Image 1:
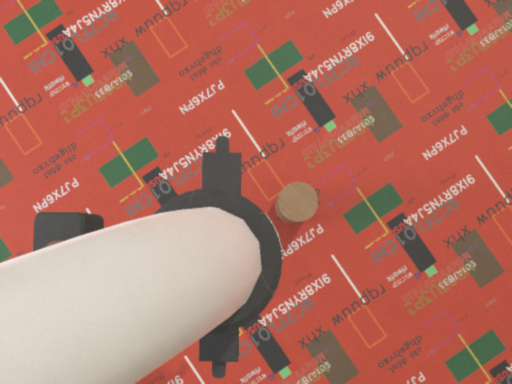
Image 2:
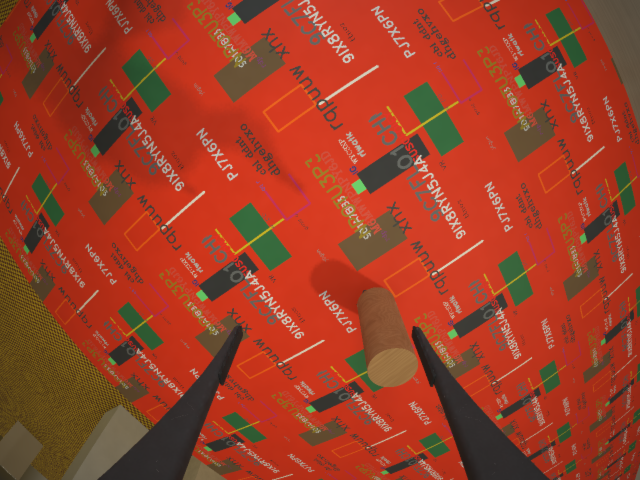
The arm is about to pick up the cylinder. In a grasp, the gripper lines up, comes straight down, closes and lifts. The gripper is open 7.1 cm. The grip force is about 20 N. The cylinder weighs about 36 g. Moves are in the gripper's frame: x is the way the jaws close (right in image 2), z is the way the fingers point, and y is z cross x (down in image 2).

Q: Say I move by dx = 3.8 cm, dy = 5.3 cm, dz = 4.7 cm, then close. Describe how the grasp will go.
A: It's held firmly, and lifts cleanly.

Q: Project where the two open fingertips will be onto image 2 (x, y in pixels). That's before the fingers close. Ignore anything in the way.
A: (331, 362) and (442, 357)

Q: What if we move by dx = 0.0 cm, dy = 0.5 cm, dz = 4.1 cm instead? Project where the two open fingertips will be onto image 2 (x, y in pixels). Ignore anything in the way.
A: (261, 297) and (394, 297)

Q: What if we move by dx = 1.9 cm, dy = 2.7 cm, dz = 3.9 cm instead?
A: (297, 334) and (423, 332)

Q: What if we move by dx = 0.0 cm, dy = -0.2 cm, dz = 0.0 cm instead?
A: (242, 326) and (412, 326)

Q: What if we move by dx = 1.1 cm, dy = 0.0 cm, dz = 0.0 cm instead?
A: (268, 331) and (436, 329)

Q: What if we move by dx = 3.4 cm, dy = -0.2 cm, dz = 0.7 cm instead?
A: (323, 318) and (478, 313)

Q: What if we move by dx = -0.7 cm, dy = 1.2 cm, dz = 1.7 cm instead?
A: (240, 330) and (387, 332)

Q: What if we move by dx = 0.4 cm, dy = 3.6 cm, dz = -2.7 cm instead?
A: (250, 434) and (422, 433)

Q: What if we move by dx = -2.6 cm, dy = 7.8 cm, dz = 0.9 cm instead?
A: (221, 426) and (343, 433)
